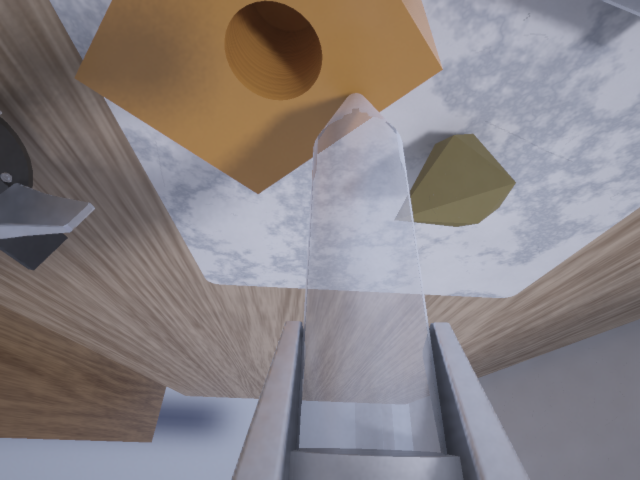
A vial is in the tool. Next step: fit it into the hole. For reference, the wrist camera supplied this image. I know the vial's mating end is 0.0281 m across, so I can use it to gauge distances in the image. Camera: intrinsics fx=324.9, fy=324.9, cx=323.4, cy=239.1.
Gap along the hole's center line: 1.4 mm
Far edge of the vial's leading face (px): (353, 110)
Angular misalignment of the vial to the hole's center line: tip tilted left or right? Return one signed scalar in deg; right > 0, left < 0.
0
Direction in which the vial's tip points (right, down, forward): [0.02, -0.86, 0.52]
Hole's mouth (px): (274, 56)
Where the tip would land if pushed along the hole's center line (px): (355, 99)
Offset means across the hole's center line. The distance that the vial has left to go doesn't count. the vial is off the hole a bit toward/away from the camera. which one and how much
away, 12.6 mm
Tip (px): (355, 102)
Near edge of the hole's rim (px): (271, 1)
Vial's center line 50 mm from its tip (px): (360, 216)
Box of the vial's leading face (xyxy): [345, 93, 365, 110]
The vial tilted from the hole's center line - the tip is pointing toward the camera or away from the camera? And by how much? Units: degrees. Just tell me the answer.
Toward, 2 degrees
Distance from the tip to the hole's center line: 31.2 mm
